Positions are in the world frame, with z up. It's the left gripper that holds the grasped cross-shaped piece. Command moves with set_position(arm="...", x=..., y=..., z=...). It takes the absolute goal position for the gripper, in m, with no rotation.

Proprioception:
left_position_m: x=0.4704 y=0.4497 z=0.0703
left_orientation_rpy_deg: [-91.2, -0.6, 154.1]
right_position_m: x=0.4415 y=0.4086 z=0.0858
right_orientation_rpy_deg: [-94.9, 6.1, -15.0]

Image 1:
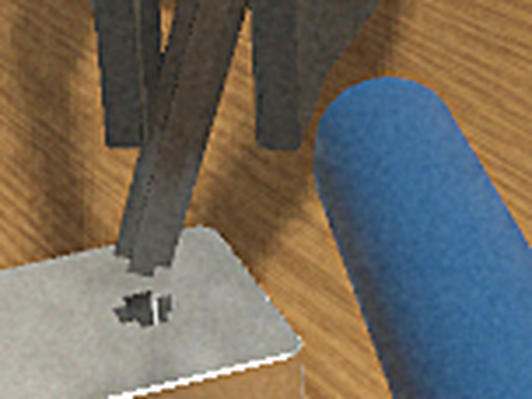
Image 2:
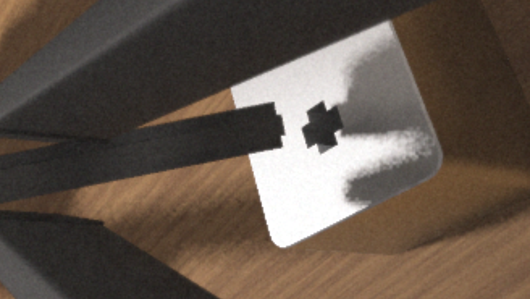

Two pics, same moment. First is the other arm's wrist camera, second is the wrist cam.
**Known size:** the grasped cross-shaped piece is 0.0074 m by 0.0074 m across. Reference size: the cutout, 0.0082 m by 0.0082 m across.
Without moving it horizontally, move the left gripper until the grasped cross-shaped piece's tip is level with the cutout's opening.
set_position(arm="left", x=0.4704, y=0.4497, z=0.0613)
